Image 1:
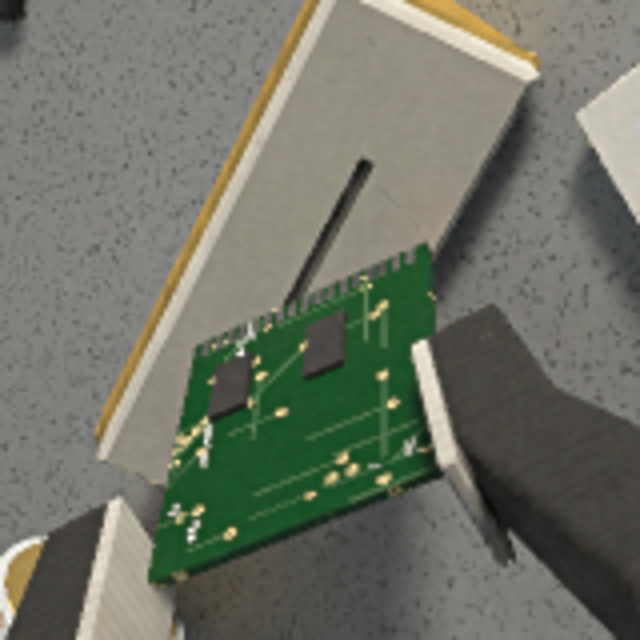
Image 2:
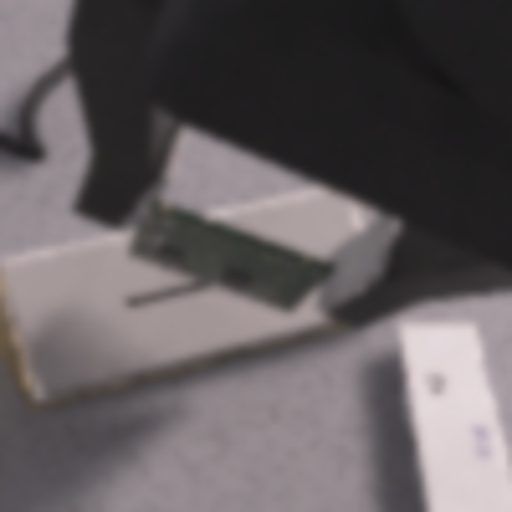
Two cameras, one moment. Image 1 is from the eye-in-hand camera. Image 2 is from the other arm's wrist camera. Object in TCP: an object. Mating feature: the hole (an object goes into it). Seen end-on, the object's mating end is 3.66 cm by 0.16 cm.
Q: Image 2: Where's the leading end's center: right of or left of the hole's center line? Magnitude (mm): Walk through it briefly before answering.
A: Leading end at x=210, y=282, hole at x=207, y=283
Gap along the axis ≈ 5.9 mm
Pushed straight in, it lands at x=203, y=288
Its miss has a component of 4.0 px left
Scale that way ≈ 4.52 px/mm
Offset = 4.0 / 4.52 = 0.9 mm
=> left, 0.9 mm
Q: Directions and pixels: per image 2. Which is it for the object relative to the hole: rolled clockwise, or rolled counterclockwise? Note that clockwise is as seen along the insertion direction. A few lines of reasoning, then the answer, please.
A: Across its leading end, its midline runs from x=127, y=253 to x=291, y=311
Matched to the hole, that would run from x=127, y=304 to x=291, y=260
So it's rolled about 35° clockwise
=> clockwise
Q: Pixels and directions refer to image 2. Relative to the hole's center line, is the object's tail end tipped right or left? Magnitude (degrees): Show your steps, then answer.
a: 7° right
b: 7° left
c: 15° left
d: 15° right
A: Leading end at x=210, y=282
30 mm back along its center line: x=228, y=253
If it were straight, that would be at x=248, y=245
The difference has a component of 19.1 px left
At about 5.05 px/mm, that's 19.1 / 5.05 = 3.8 mm
Its tail end leans asin(3.8 / 30) = 7° that way, so its leading end points right
=> b
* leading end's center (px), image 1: x=310, y=298
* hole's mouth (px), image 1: x=308, y=271
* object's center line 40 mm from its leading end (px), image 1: x=294, y=486
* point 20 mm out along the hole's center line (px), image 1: x=308, y=333
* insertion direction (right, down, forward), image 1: [0.03, -0.35, 0.94]
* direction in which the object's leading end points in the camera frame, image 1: [0.07, -0.47, 0.88]
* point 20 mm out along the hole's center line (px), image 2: x=231, y=260
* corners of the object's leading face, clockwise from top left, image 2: x=129, y=249, x=292, y=307, x=290, y=314, x=126, y=256
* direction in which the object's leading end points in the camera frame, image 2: [-0.22, 0.06, 0.97]
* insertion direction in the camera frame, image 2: [-0.34, 0.12, 0.93]
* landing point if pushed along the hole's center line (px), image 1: x=310, y=281
